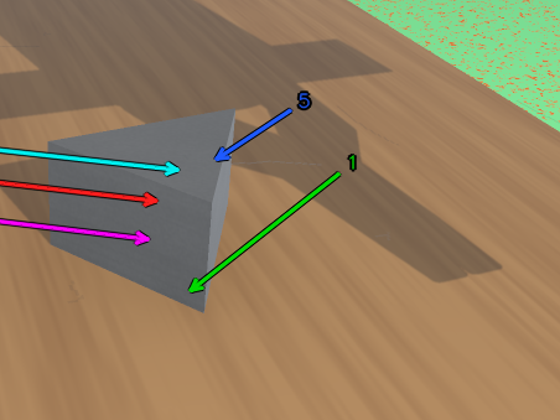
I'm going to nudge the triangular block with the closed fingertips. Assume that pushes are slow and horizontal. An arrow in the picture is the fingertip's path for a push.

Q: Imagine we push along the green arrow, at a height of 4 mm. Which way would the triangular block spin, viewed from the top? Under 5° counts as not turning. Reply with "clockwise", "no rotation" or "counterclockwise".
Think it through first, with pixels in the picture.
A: The push goes from (338, 174) to (191, 290).
In the picture, it goes mostly left.
The center of mass is at (163, 200). Projected to the push's height, it's at (162, 231).
The push's line passes below the center of mass.
Pushing left, below the center of mass, turns it clockwise.
Answer: clockwise
